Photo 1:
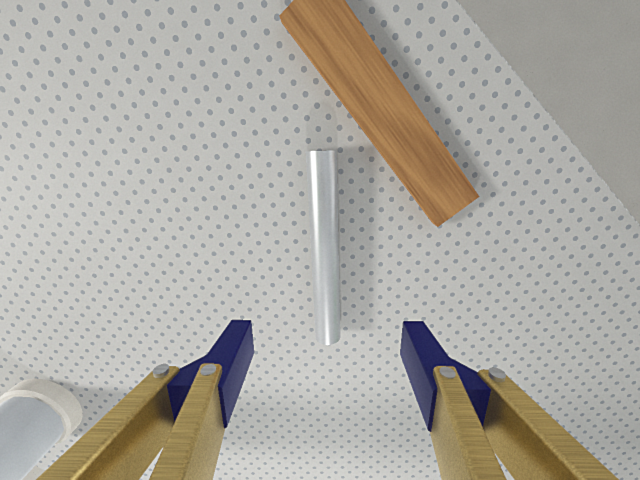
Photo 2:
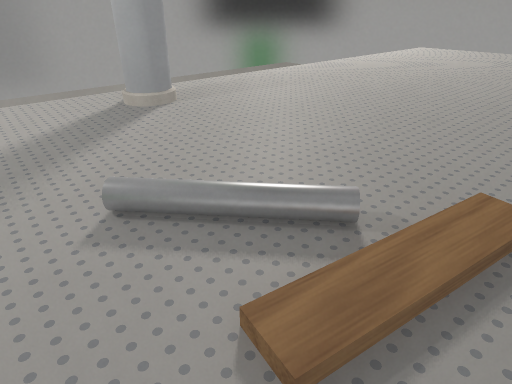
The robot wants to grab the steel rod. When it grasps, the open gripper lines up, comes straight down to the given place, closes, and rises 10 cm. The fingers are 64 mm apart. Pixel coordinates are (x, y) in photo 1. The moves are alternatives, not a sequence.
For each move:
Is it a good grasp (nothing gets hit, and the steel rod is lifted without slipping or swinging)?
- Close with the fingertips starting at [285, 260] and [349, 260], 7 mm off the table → Yes.
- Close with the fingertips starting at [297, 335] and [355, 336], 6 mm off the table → No.
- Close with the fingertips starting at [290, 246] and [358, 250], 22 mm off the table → No.
